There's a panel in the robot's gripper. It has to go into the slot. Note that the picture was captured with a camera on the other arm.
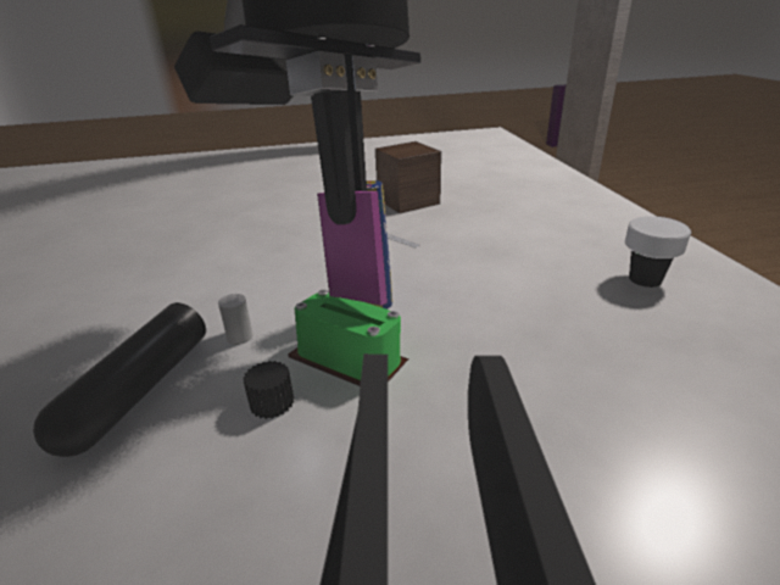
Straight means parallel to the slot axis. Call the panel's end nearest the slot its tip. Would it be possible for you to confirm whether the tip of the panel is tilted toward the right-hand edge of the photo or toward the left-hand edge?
It is tilted toward the right-hand edge.
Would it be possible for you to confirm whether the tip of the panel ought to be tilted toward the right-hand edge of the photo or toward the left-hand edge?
It ought to be tilted toward the left-hand edge.
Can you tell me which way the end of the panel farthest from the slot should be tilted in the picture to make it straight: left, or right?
Right
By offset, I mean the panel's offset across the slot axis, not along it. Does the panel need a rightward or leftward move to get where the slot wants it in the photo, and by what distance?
Leftward, 3.4 mm
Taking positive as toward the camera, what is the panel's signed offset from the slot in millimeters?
-7.6 mm
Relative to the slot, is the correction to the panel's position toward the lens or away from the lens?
Toward the lens
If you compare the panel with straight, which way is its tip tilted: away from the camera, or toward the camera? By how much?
Toward the camera, 12 degrees
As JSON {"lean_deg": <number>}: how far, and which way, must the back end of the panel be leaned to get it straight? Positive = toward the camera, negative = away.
{"lean_deg": 12}
